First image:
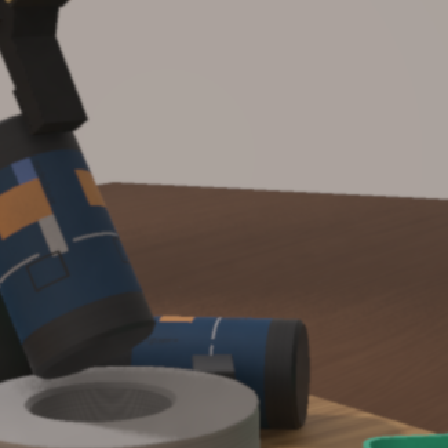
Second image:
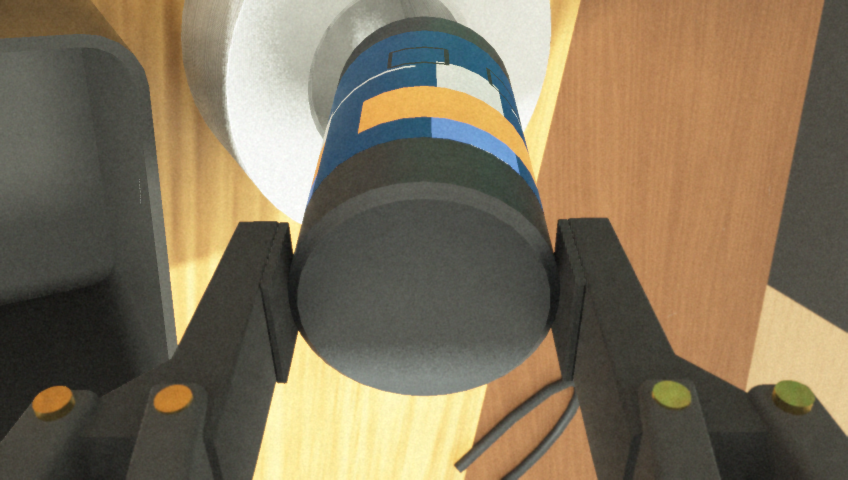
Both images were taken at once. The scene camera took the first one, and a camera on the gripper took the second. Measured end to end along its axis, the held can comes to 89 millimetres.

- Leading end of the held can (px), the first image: (97, 353)
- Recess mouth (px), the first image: (100, 400)
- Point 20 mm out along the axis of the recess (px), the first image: (99, 346)
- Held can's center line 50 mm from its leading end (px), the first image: (46, 231)
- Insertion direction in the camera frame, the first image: [0.03, 1.00, 0.09]
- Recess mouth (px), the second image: (395, 80)
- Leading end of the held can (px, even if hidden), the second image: (424, 101)
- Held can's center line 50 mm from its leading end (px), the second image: (424, 192)
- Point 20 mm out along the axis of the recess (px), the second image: (431, 103)
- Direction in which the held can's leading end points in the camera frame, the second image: [0.00, -0.56, 0.83]
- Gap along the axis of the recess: 17.3 mm
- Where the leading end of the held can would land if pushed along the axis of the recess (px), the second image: (393, 81)
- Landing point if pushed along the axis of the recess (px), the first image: (99, 400)
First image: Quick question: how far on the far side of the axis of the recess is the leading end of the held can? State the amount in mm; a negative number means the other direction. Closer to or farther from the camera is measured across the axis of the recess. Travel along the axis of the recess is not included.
0.4
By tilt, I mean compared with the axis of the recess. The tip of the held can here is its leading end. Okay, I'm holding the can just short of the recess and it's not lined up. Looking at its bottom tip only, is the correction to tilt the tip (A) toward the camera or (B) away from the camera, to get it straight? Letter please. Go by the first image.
B
